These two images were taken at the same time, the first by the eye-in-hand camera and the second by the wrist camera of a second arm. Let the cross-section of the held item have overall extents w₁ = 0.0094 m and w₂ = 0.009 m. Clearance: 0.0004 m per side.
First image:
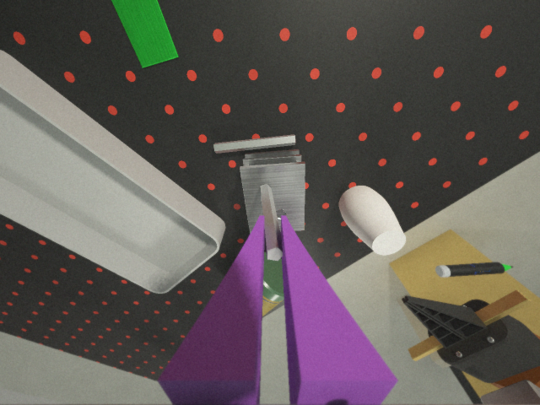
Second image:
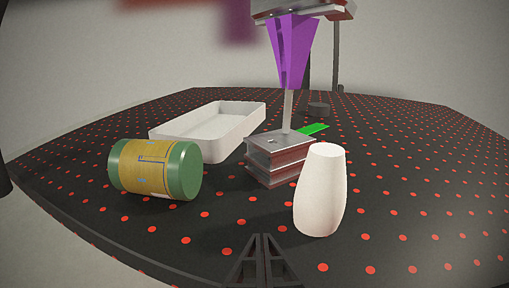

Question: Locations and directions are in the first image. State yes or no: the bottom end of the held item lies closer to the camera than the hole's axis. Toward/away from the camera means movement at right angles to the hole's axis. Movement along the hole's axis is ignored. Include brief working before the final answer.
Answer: The first image: tip at (265, 188), hole at (280, 214)
The second image: tip at (285, 132), hole at (273, 141)
Let g be the gap along the axis, d the offset away from the first image's camera, and s the offset to the right in the first image
s ≈ -12.3 mm
In the first image it looks -22.0 mm out along the axis: 0.55 g + 0.83 d + 0.05 s = -22.0
In the second image it looks 11.2 mm out along the axis: 0.93 g - 0.21 d - 0.3 s = 11.2
Solving: g = 2.0 mm, d = -27.1 mm
Final answer: Yes

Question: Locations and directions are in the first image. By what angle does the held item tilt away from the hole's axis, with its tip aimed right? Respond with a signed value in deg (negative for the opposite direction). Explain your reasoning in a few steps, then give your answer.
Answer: Tip at (265, 188)
50 mm back along its center line: (270, 224)
If it were straight, that would be at (263, 225)
The difference has a component of 7.0 px right
At about 1.66 px/mm, that's 7.0 / 1.66 = 4.2 mm
Its rear end leans asin(4.2 / 50) = 5° that way, so its tip points left
Final answer: -5

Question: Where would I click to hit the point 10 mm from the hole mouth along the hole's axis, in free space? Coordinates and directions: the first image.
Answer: (280, 220)

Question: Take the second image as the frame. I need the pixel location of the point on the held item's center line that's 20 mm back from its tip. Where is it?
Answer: (287, 116)

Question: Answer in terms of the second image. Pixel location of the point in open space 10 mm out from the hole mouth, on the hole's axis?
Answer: (273, 132)

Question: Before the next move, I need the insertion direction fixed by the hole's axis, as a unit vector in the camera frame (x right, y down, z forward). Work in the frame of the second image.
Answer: [0.01, 0.93, 0.37]

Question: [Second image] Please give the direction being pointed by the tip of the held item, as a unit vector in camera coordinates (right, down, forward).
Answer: [-0.03, 0.90, 0.44]

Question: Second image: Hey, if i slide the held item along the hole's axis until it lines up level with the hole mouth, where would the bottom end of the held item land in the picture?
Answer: (285, 133)

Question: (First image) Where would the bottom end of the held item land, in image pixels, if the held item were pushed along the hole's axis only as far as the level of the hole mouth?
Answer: (265, 187)

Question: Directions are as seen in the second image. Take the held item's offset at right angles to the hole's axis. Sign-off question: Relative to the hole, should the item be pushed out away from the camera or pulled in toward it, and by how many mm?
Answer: In toward the camera, 26.2 mm

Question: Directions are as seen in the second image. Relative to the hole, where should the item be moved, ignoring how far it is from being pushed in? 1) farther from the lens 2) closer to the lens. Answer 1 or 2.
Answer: 2
